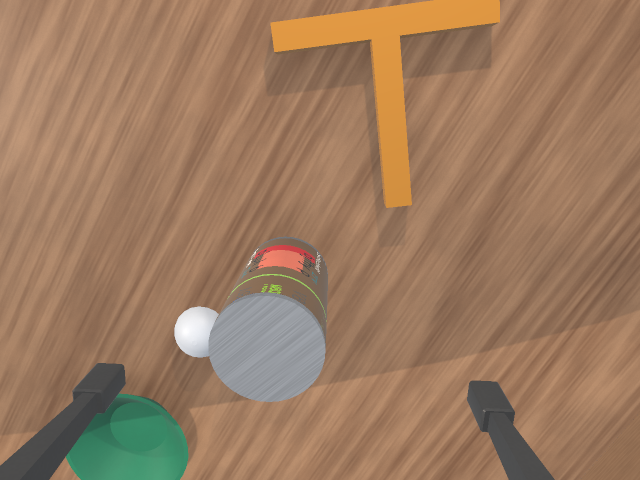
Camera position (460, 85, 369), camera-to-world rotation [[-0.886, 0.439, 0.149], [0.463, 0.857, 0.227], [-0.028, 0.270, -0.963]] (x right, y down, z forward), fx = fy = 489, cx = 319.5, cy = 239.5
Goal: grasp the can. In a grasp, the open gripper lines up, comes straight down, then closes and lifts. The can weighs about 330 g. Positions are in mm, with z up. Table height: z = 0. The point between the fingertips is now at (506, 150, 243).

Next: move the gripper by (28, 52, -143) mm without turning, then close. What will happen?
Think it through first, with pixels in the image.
Open fingertips: (231, 334) and (396, 341)
Their height above the table: 99 mm
Way in: a finger hits the can at (209, 355).
Answer: A finger hits the can on the way in.
